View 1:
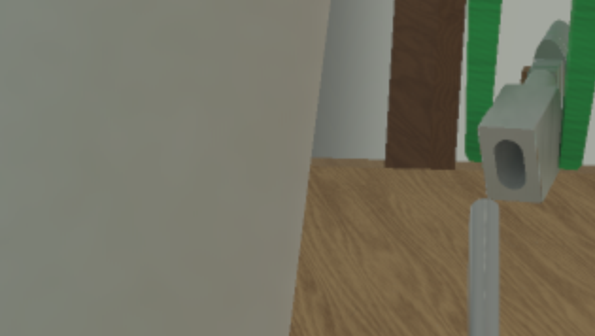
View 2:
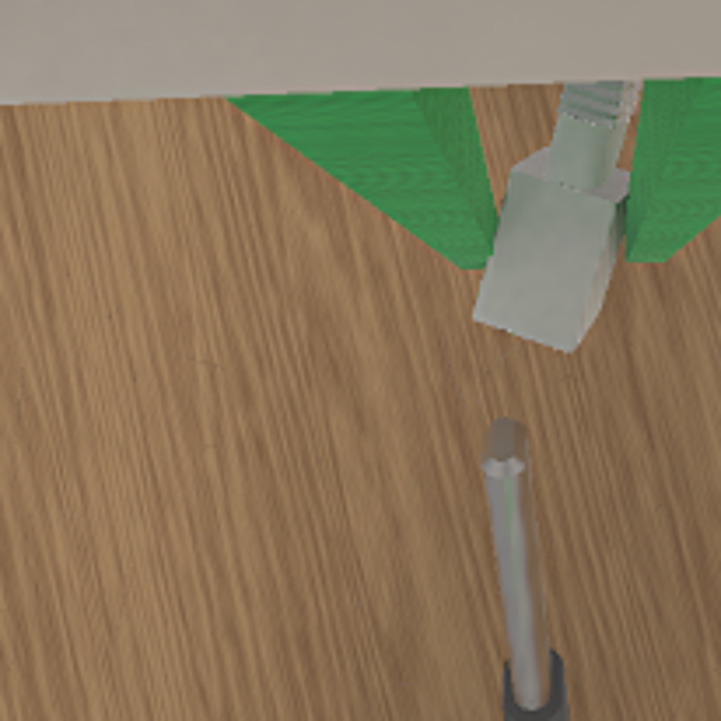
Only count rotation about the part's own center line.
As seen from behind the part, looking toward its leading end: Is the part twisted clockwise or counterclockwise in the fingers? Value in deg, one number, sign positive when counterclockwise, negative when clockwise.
-13
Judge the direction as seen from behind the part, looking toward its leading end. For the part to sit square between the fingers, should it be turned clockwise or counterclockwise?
counterclockwise
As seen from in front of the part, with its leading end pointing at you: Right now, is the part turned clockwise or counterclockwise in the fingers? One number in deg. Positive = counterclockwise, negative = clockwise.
13
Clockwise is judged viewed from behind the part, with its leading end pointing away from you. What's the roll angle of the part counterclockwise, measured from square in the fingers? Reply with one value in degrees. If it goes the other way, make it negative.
-13
